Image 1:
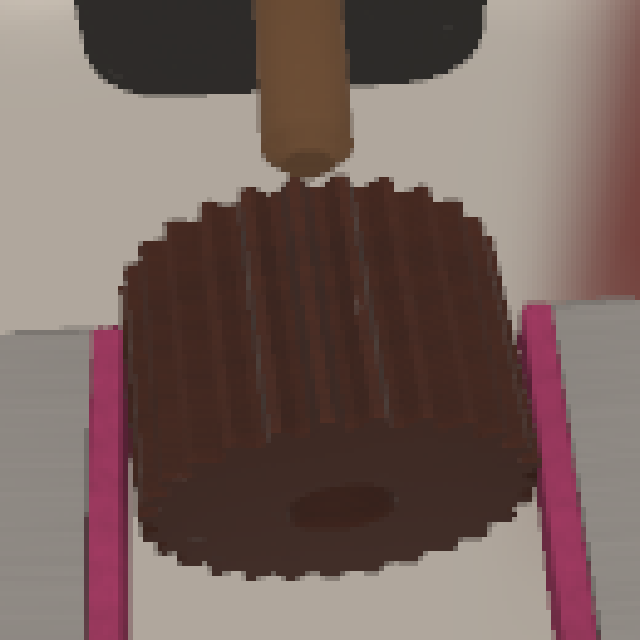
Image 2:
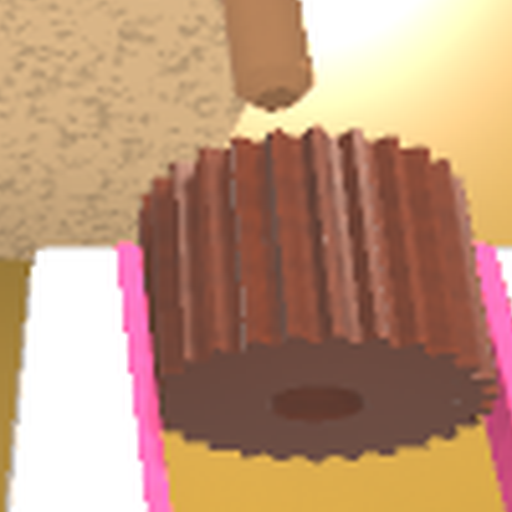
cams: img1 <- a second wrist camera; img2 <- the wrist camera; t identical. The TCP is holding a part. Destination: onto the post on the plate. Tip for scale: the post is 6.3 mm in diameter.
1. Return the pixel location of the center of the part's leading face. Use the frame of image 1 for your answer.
[308, 281]
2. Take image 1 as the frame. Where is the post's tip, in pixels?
[308, 164]
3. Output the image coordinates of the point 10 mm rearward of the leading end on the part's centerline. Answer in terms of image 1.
[329, 423]
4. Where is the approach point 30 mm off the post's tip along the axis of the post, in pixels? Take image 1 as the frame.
[340, 593]
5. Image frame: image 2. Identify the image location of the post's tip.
[276, 100]
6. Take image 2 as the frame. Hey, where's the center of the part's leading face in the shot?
[297, 209]
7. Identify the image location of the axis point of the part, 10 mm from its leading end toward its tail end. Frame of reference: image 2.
[309, 330]
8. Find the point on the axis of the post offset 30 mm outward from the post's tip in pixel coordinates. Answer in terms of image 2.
[337, 471]
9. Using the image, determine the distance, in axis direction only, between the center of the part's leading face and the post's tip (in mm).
9
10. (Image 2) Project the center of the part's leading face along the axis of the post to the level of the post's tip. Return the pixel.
[280, 104]
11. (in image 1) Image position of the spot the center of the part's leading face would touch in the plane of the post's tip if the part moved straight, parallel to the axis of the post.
[300, 159]
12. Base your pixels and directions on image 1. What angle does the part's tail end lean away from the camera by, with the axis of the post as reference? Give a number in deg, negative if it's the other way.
0.1
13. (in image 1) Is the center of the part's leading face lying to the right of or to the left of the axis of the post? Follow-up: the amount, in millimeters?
0 mm
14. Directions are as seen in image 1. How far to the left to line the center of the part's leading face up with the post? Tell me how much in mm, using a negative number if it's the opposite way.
0
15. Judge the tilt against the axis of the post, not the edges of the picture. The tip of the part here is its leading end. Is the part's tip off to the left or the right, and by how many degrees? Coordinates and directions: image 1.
The left, 3.5°
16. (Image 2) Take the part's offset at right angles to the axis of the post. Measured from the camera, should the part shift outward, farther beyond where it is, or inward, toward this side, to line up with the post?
Inward
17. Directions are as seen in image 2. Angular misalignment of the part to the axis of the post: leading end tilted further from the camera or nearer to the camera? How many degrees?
1.3° further
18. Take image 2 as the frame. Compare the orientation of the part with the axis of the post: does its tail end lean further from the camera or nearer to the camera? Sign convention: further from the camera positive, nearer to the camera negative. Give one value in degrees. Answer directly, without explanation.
-1.3
